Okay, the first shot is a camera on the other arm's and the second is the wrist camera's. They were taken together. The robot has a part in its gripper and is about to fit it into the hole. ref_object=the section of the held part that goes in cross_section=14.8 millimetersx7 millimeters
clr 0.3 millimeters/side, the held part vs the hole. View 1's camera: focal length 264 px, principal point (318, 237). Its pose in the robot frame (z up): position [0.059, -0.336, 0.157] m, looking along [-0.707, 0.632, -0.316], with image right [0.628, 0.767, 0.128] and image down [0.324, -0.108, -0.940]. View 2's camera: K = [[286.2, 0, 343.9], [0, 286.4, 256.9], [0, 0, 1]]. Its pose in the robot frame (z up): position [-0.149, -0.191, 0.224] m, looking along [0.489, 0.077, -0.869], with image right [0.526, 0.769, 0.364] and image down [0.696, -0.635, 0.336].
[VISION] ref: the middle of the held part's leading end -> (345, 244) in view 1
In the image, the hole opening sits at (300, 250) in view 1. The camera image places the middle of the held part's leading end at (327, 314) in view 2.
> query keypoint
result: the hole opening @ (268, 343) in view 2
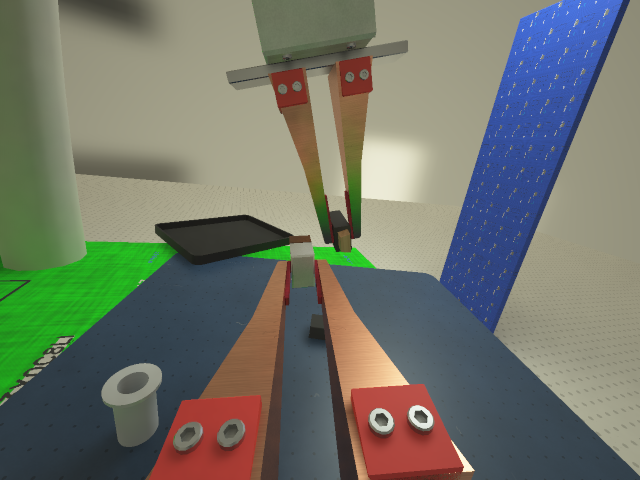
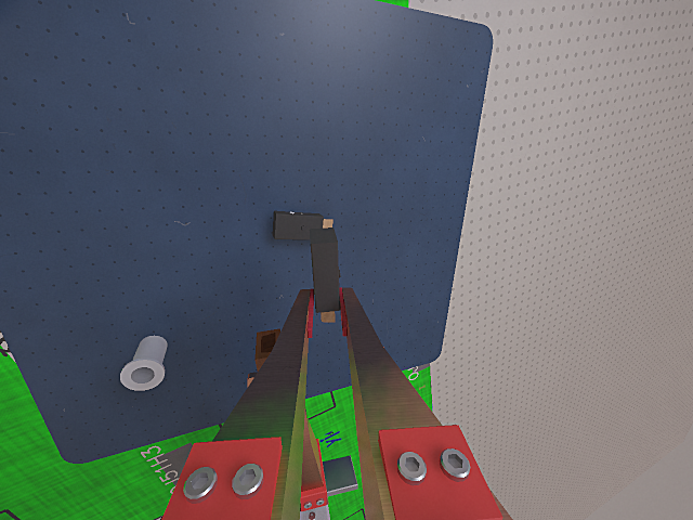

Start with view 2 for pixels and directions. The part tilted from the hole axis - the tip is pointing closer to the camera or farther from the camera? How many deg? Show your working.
Tip at (327, 314)
30 mm back along its center line: (324, 265)
If it were straight, that would be at (324, 265)
The difference has a component of 0.0 px farther from the camera
At about 0.95 px/mm, that's 0.0 / 0.95 = 0.0 mm
Its tail end leans asin(0.0 / 30) = 0° that way
=> 0°
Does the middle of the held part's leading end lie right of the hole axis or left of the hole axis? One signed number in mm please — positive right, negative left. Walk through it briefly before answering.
Tip at (327, 314), hole at (268, 343)
Gap along the axis ≈ 10.3 mm
Pushed straight in, it lands at (328, 329)
Its miss has a component of 60.9 px right
Scale that way ≈ 1.89 px/mm
Offset = 60.9 / 1.89 = 32.2 mm
=> 32.2
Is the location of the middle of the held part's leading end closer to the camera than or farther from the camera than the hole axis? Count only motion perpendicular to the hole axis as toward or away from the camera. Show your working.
View 2: tip at (327, 314), hole at (268, 343)
View 1: tip at (345, 244), hole at (300, 250)
Let g be the gap along the axis, d the offset away from view 2's camera, and s the offset to the right in view 2
s ≈ 32.2 mm
In view 2 it looks 6.9 mm out along the axis: 0.76 g + 0.64 d - 0.08 s = 6.9
In view 1 it looks -0.3 mm out along the axis: 0.44 g - 0.89 d - 0.07 s = -0.3
Solving: g = 10.1 mm, d = 2.8 mm
=> Farther
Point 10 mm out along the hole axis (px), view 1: (299, 244)
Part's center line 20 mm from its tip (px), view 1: (340, 233)
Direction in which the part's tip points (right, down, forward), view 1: [0.12, 0.39, -0.91]
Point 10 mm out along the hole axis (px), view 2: (265, 327)
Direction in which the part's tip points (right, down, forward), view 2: [0.02, 0.90, 0.43]
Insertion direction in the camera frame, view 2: [0.02, 0.90, 0.43]
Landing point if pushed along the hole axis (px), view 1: (349, 250)
